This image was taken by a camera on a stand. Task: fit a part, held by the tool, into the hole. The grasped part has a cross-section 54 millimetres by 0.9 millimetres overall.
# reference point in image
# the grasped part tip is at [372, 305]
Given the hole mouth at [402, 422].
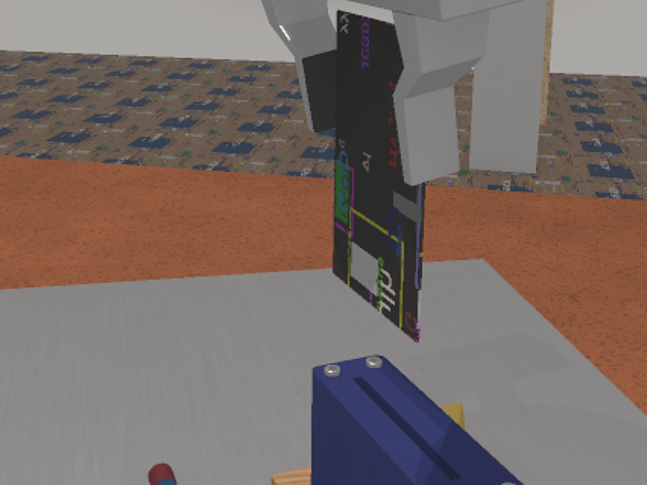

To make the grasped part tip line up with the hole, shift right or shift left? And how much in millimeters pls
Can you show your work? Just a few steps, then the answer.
Lower end at [372, 305], hole at [402, 422]
Gap along the axis ≈ 23.3 mm
Pushed straight in, it lands at [370, 376]
Its miss has a component of 33.0 px left
Scale that way ≈ 3.44 px/mm
Offset = 33.0 / 3.44 = 9.6 mm
Answer: 9.6 mm right

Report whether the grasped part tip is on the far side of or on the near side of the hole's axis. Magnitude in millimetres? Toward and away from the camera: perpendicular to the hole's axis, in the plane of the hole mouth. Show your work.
Lower end at [372, 305], hole at [402, 422]
Gap along the axis ≈ 23.3 mm
Pushed straight in, it lands at [370, 376]
Its miss has a component of 44.1 px to the far side
Scale that way ≈ 1.73 px/mm
Offset = 44.1 / 1.73 = 25.5 mm
Answer: 25.5 mm to the far side

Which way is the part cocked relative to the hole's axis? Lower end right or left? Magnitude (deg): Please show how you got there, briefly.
Lower end at [372, 305]
50 mm back along its center line: [376, 144]
If it were straight, that would be at [376, 144]
The difference has a component of 0.0 px left
At about 3.48 px/mm, that's 0.0 / 3.48 = 0.0 mm
Its top leans asin(0.0 / 50) = 0° that way
Answer: 0 degrees

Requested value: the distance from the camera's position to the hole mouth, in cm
28.3 cm

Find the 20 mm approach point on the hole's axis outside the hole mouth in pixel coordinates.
[404, 356]
